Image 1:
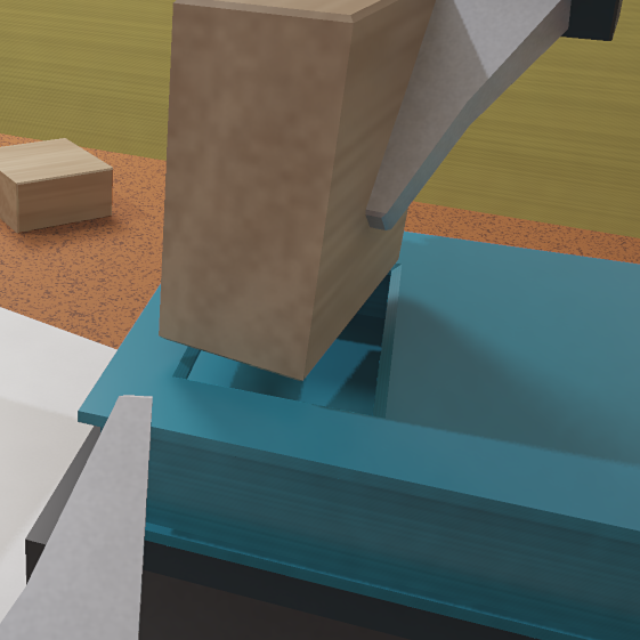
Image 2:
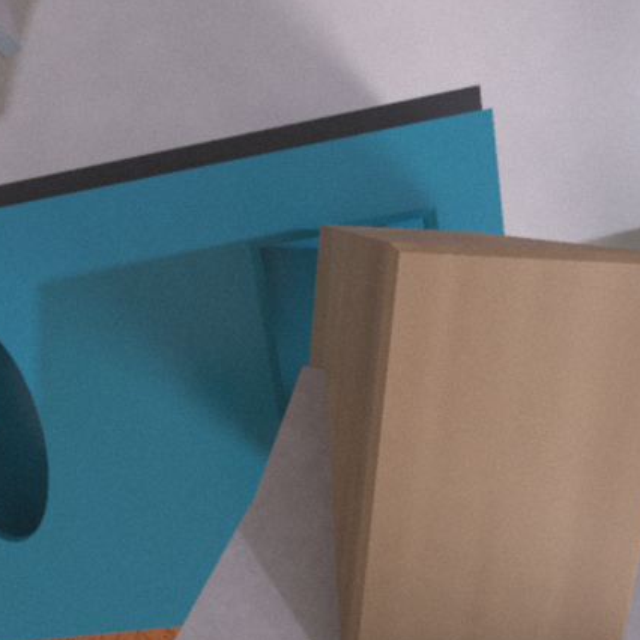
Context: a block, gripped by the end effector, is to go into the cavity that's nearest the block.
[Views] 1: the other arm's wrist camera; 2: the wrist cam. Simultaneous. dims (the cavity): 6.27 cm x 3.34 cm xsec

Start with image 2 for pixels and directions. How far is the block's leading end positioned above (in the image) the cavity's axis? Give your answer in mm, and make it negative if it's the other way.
+3
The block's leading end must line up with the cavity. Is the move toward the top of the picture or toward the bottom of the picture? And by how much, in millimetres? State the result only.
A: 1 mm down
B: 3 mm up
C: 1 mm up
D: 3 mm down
D
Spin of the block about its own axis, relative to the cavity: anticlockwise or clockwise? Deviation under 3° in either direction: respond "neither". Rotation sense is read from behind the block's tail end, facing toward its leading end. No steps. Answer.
clockwise
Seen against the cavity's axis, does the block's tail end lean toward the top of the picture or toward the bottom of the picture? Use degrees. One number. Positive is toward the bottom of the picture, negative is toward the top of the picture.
-1
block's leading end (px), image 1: (287, 298)
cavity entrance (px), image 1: (301, 313)
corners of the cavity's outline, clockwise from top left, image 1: (249, 244), (392, 266), (373, 410), (185, 373)
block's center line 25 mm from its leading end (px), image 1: (302, 181)
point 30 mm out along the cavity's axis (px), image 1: (321, 174)
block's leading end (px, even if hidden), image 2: (378, 370)
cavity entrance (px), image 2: (362, 380)
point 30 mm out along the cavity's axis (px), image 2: (394, 436)
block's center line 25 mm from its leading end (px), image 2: (411, 413)
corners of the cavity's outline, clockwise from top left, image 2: (259, 248), (426, 217), (460, 505), (306, 523)
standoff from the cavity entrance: 4 mm
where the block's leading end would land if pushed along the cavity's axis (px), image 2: (374, 364)
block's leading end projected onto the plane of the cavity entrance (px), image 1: (285, 317)
